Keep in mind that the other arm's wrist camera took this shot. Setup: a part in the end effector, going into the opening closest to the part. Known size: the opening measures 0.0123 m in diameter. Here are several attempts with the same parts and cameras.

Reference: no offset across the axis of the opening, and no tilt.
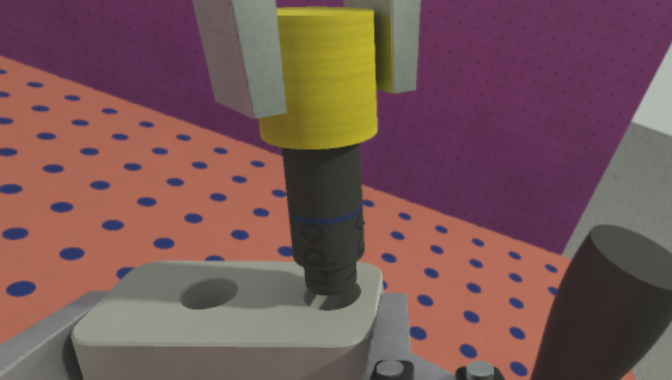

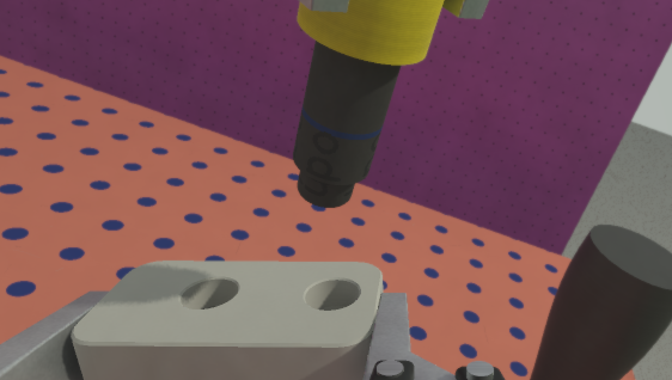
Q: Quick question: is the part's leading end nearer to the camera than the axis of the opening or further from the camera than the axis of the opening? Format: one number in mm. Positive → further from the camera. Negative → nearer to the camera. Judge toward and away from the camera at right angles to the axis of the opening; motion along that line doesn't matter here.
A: 0

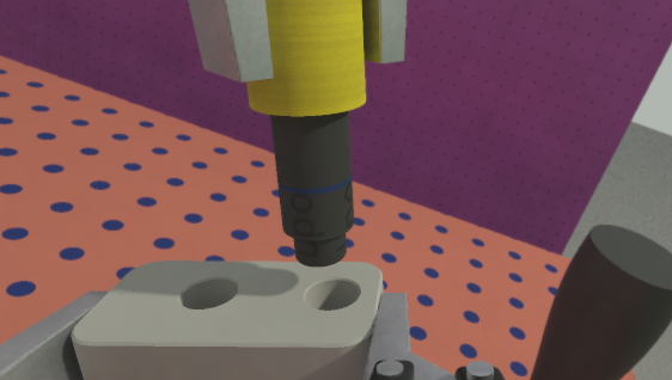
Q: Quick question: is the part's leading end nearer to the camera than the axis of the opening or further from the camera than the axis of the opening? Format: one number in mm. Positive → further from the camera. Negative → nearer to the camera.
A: 3
